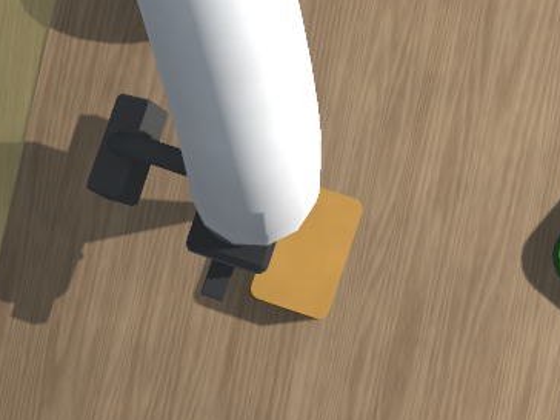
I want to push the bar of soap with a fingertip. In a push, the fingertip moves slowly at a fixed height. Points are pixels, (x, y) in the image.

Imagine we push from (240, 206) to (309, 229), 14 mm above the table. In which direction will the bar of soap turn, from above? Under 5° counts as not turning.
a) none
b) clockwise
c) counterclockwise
b
